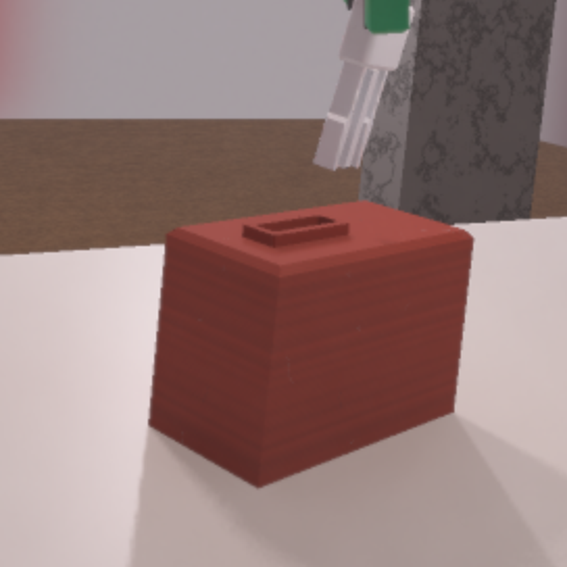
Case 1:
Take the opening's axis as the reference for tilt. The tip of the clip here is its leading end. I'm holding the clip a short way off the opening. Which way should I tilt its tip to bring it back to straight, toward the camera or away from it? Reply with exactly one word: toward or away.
away

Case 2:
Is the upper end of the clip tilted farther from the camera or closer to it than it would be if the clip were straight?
farther

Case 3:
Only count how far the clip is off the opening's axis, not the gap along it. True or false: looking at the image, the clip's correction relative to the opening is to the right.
False

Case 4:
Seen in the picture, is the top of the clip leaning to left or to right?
right

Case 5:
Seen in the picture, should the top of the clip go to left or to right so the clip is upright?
left

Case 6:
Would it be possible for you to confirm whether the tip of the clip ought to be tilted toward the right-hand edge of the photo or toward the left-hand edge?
It ought to be tilted toward the right-hand edge.

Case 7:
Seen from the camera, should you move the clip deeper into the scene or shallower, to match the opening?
Shallower

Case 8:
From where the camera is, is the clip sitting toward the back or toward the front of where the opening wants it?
back
